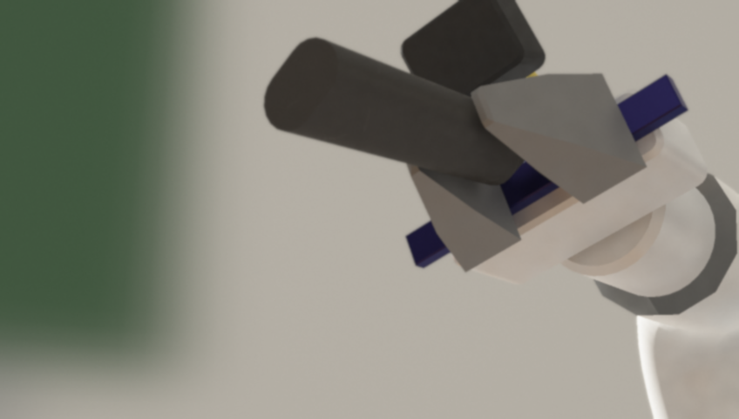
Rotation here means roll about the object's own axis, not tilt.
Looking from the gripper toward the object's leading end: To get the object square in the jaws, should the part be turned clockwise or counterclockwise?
Counterclockwise
